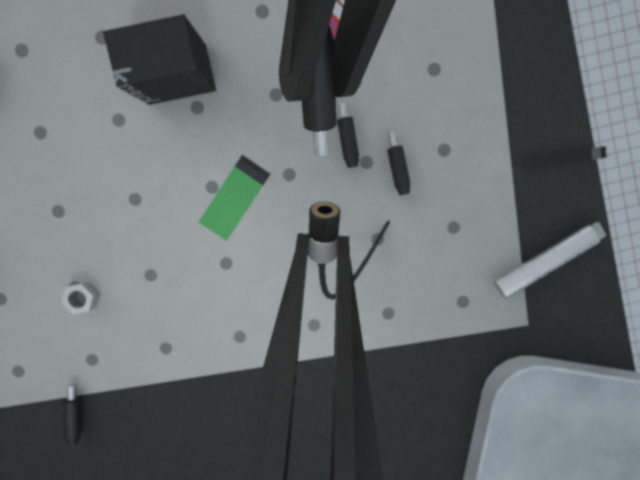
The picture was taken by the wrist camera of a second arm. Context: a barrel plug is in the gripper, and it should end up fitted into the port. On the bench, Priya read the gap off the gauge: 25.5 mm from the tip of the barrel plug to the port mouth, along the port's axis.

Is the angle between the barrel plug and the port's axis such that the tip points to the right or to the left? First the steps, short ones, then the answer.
Tip at x=321, y=154
20 mm back along its center line: x=318, y=97
If it were straight, that would be at x=324, y=97
The difference has a component of 6.1 px to the left
At about 3.14 px/mm, that's 6.1 / 3.14 = 1.9 mm
Its tail end leans asin(1.9 / 20) = 5° that way, so its tip points to the right
Answer: right
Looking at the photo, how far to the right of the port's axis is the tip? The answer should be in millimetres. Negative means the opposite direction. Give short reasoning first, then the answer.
Tip at x=321, y=154, port at x=325, y=209
Gap along the axis ≈ 25.5 mm
Pushed straight in, it lands at x=318, y=213
Its miss has a component of 6.0 px to the left
Scale that way ≈ 2.52 px/mm
Offset = 6.0 / 2.52 = 2.4 mm
Answer: -2.4
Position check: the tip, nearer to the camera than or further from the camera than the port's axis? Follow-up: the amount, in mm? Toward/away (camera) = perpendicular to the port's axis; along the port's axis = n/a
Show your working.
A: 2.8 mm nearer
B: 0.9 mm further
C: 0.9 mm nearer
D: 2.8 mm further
Tip at x=321, y=154, port at x=325, y=209
Gap along the axis ≈ 25.5 mm
Pushed straight in, it lands at x=318, y=213
Its miss has a component of 4.1 px nearer to the camera
Scale that way ≈ 1.47 px/mm
Offset = 4.1 / 1.47 = 2.8 mm
Answer: A
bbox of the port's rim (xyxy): [317, 205, 332, 214]
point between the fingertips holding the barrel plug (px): x=314, y=93
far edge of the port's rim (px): x=325, y=205
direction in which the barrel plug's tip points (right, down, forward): [0.05, 0.77, 0.64]
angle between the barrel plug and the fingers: 25°
